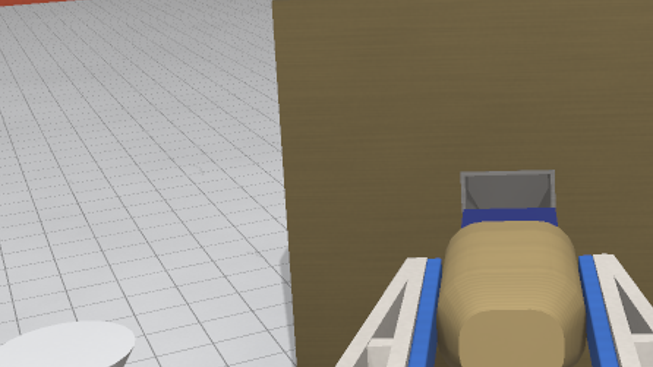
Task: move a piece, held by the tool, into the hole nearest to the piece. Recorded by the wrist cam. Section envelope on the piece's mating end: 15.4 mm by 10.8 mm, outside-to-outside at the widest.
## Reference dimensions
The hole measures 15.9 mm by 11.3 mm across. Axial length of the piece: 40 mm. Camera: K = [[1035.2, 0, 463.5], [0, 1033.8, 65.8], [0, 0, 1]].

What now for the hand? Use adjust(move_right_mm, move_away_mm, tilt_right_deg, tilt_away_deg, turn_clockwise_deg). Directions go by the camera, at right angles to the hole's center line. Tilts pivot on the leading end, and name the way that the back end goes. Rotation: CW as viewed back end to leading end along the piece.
adjust(-0.1, 0.1, 0, 0, 0)
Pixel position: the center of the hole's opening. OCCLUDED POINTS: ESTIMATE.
(508, 204)
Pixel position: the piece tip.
(510, 238)
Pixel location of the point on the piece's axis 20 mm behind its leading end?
(510, 286)
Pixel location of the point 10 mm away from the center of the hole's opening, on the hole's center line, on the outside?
(508, 222)
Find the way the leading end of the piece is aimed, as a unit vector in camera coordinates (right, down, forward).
[0.04, -0.19, 0.98]
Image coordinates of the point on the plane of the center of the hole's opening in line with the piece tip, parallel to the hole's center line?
(509, 203)
